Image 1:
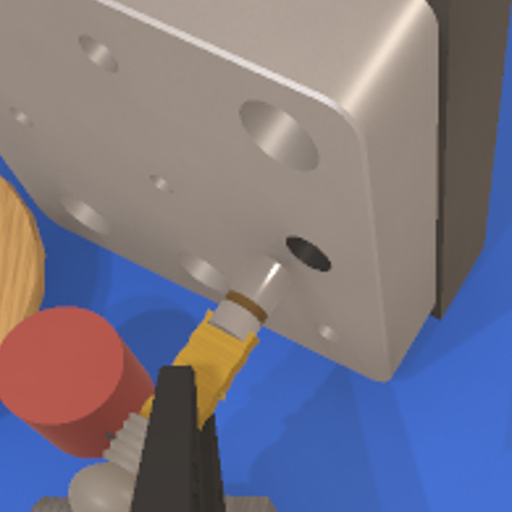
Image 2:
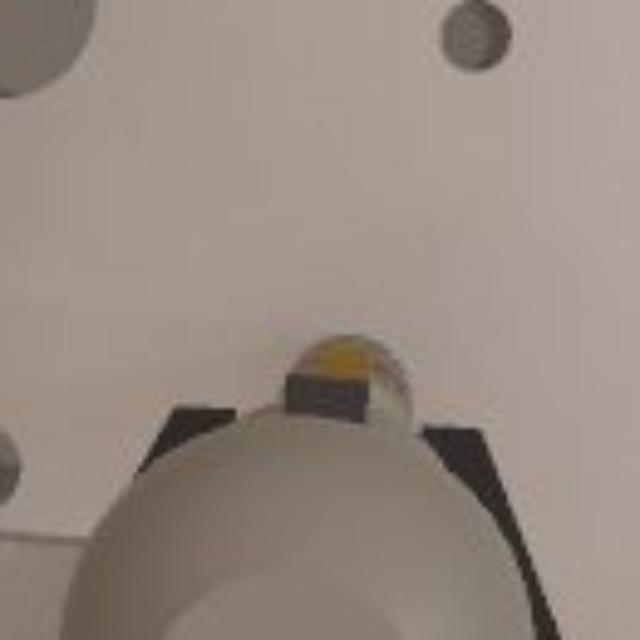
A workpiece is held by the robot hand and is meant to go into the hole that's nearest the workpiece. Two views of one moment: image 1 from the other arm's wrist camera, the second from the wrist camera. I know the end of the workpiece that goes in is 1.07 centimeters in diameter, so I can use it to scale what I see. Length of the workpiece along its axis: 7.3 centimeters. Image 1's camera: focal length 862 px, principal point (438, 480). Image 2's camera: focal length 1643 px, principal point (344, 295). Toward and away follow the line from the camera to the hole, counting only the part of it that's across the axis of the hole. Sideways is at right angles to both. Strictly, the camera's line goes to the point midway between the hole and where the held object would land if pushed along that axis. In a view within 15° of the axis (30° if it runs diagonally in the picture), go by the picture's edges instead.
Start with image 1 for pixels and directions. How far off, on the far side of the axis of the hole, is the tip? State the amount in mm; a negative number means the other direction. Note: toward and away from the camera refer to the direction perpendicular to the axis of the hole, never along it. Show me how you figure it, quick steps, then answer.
Image 1: tip at (273, 267), hole at (308, 254)
Image 2: tip at (347, 396), hole at (433, 500)
Let g be the gap along the axis, d the offset away from image 1's camera, and s the offset to the right in image 1
s ≈ -5.0 mm
In image 1 it looks 7.3 mm out along the axis: 0.92 g + 0.4 d + 0.01 s = 7.3
In image 2 it looks -10.2 mm out along the axis: 0.27 g - 0.67 d + 0.69 s = -10.2
Solving: g = 3.1 mm, d = 11.3 mm
Answer: 11.3

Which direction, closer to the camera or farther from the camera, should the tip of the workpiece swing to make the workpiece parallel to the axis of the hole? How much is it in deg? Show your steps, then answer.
If it were straight, the workpiece would be seen about 69° from end-on
It's seen about 72° from end-on
Its back end leans 72 - 69 = 3° farther from the camera, so its tip points closer to the camera
Answer: farther, 3°
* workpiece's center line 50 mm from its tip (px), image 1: (156, 442)
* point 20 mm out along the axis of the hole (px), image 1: (263, 323)
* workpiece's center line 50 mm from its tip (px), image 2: (315, 555)
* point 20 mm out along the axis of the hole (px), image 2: (453, 571)
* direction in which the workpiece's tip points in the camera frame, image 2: [0.04, -0.11, 0.99]
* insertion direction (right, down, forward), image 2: [-0.02, -0.14, 0.99]
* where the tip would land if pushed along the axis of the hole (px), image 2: (346, 388)
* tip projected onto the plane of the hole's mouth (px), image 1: (279, 257)

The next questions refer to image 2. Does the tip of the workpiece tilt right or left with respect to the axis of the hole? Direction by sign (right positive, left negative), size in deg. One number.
3

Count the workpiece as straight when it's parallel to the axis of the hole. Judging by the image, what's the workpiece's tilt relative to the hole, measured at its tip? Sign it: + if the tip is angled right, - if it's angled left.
3°
